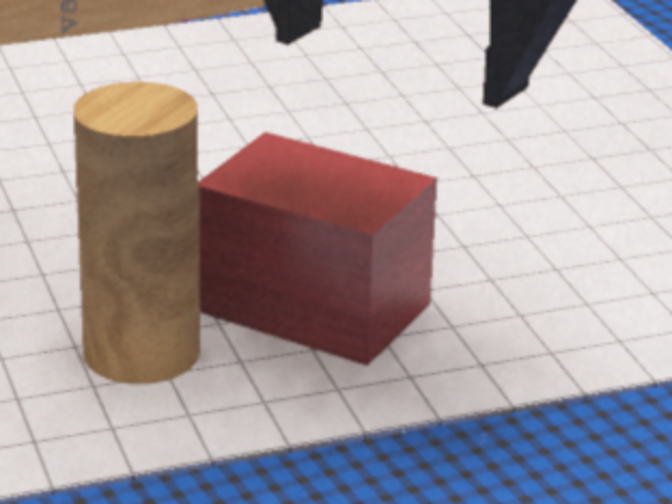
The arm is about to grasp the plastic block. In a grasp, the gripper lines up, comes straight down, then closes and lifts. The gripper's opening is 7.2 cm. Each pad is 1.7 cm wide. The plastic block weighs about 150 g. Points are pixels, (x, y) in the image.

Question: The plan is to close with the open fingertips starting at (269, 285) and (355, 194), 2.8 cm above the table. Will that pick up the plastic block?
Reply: Yes
